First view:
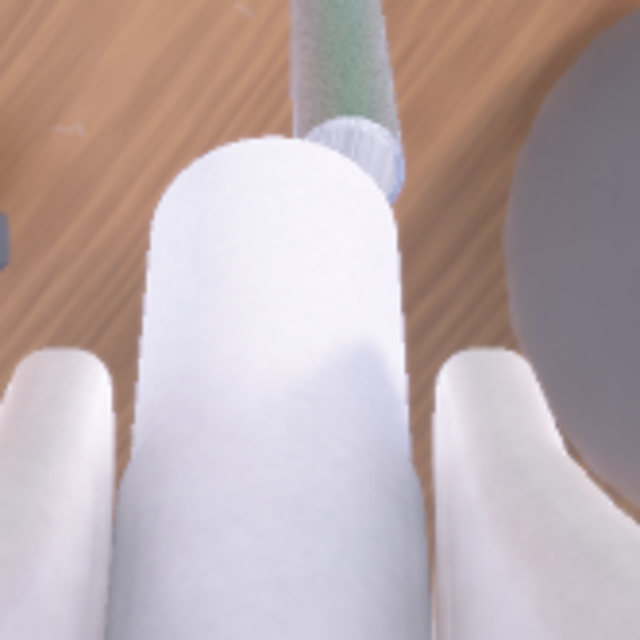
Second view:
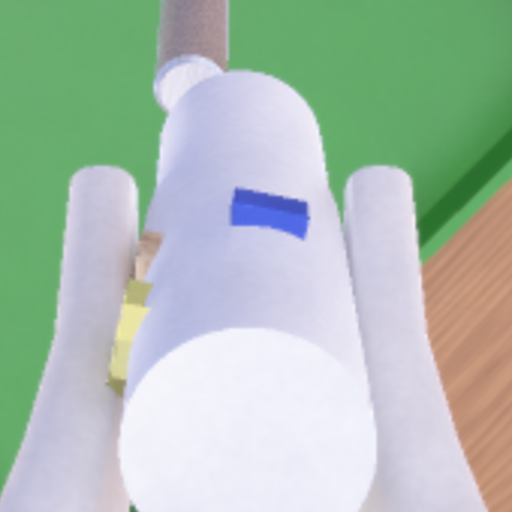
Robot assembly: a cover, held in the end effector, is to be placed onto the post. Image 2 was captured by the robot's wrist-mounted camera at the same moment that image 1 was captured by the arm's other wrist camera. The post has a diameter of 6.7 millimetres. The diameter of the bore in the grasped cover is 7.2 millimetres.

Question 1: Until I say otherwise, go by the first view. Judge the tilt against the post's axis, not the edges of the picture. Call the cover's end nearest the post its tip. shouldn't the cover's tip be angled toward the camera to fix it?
no
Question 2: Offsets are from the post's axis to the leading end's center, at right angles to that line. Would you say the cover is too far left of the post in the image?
Yes
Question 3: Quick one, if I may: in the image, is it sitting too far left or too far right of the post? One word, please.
left
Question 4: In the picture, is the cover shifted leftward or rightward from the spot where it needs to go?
It's shifted leftward.
